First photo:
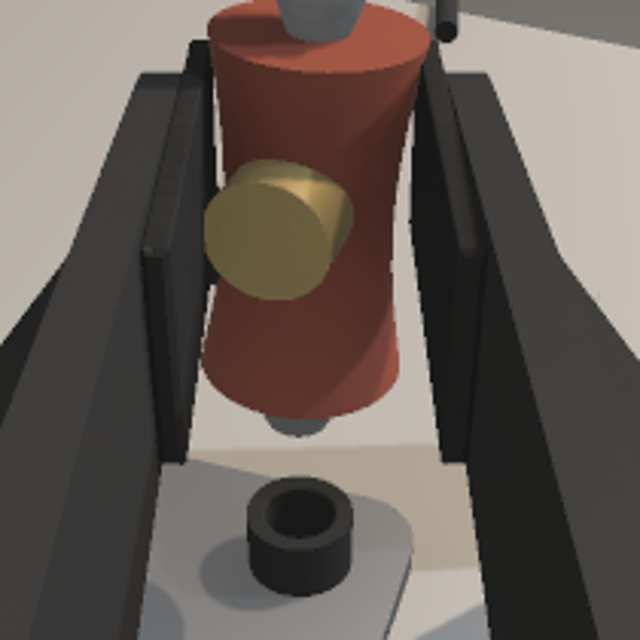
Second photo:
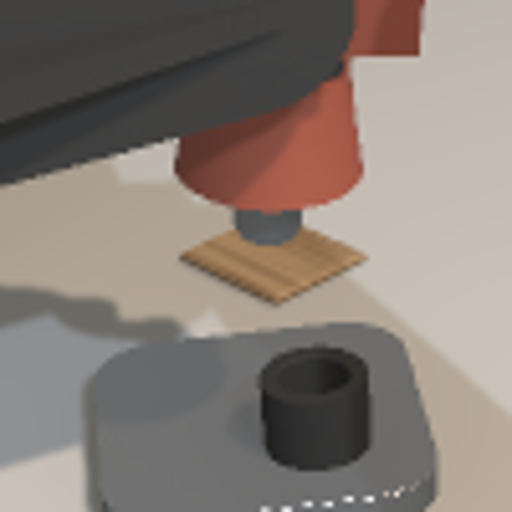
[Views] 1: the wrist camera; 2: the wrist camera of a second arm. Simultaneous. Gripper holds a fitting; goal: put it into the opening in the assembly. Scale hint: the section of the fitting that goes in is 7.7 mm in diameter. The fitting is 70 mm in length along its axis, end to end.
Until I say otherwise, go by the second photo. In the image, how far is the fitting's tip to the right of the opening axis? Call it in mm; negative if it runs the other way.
-4

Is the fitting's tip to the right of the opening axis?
No

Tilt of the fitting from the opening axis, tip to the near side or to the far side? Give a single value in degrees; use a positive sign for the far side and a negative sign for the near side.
1.3

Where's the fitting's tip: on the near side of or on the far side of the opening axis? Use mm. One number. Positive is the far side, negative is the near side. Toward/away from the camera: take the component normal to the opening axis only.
-1

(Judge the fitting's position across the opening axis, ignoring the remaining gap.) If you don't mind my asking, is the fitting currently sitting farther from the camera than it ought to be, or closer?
closer

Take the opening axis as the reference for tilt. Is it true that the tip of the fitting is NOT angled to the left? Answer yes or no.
no

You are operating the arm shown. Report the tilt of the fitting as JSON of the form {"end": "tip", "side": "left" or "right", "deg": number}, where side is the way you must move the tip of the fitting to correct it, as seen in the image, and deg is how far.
{"end": "tip", "side": "right", "deg": 4.6}
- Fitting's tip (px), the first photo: (297, 418)
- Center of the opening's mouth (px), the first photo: (299, 512)
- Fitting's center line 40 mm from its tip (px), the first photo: (315, 86)
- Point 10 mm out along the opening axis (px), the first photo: (299, 456)
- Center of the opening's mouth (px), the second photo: (313, 374)
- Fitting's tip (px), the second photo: (268, 232)
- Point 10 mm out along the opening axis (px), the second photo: (309, 301)
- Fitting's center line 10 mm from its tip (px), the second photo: (269, 152)
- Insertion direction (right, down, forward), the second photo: [0.01, 0.87, 0.49]
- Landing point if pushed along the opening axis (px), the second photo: (279, 383)
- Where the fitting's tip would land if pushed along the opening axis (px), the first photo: (298, 537)

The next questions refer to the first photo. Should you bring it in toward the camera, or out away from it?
Out away from it

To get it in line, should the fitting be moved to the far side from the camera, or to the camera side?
To the far side from the camera, 4 mm.

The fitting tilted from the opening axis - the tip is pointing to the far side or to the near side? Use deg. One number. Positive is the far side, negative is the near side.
-3.8

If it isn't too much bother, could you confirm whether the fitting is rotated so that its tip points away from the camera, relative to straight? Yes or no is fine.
No
